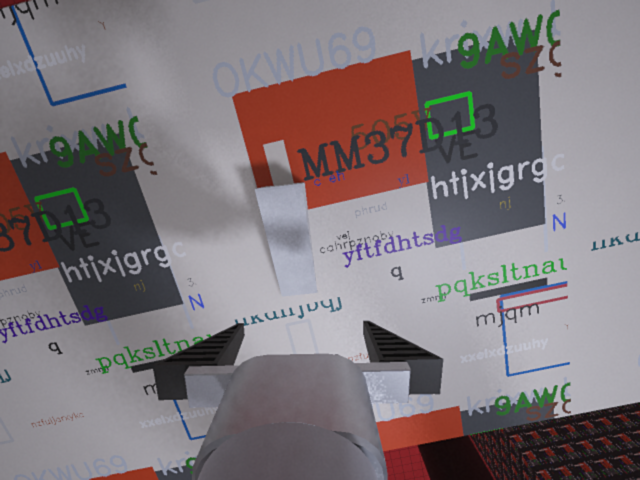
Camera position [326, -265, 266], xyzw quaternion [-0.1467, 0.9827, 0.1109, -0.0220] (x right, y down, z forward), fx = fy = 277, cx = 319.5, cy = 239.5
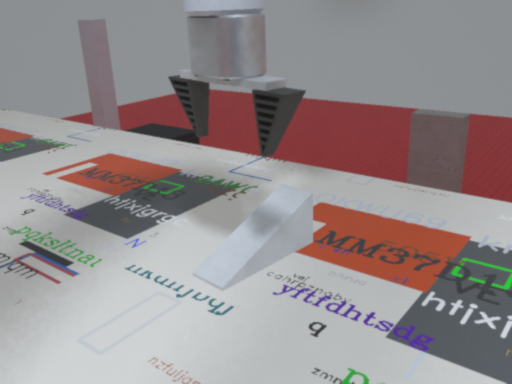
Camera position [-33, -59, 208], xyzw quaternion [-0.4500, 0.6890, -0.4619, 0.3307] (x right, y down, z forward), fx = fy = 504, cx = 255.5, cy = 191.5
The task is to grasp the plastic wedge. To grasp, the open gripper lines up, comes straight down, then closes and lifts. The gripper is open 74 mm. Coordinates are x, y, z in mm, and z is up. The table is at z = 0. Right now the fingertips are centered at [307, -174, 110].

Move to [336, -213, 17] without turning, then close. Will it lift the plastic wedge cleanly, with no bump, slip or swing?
Yes.

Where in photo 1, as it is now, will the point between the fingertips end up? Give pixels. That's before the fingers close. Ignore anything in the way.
[290, 229]
